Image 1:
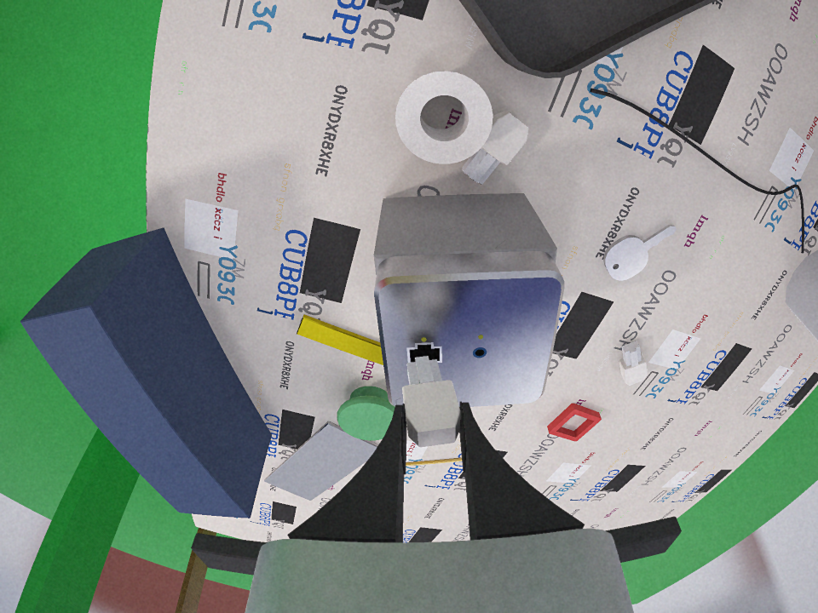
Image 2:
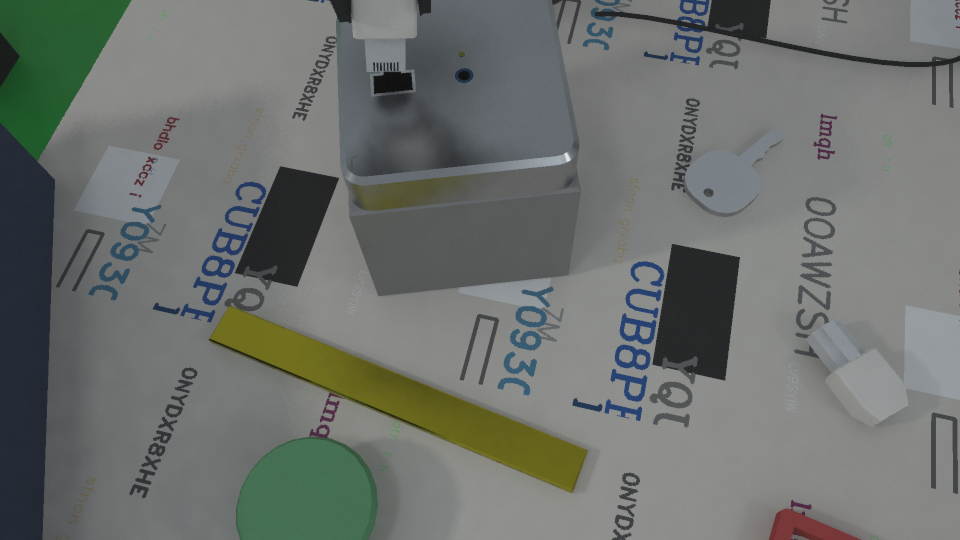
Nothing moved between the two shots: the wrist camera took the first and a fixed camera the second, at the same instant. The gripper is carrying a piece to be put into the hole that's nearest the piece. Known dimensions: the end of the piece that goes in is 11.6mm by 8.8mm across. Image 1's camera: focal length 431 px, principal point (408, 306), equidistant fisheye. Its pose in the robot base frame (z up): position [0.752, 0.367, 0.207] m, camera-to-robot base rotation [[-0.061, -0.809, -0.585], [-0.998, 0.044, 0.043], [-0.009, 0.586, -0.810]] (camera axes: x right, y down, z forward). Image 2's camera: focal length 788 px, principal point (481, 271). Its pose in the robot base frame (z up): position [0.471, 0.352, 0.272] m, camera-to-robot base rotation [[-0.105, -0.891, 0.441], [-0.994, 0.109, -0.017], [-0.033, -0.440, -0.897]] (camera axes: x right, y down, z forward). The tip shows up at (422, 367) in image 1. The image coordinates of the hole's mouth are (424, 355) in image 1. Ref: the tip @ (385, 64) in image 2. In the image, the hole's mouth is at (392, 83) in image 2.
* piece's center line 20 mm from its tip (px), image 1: (429, 403)
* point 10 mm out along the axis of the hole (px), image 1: (425, 372)
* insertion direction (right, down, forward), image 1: [0.01, -0.59, 0.81]
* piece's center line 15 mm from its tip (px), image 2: (384, 25)
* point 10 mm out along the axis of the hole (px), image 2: (388, 61)
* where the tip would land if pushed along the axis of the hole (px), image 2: (389, 81)
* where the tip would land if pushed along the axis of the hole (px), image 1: (421, 353)

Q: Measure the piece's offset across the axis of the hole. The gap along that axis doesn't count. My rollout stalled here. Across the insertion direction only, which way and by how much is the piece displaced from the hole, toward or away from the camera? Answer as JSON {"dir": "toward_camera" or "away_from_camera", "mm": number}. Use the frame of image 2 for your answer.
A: {"dir": "away_from_camera", "mm": 1}

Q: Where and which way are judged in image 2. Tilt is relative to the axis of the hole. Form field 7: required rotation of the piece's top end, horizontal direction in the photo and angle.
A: Left, 7.3°

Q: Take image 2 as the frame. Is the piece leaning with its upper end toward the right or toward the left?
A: Its upper end is leaning toward the right.

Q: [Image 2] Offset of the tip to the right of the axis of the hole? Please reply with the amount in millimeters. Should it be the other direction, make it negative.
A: -1

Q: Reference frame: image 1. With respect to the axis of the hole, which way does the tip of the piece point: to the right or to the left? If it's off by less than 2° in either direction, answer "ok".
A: left
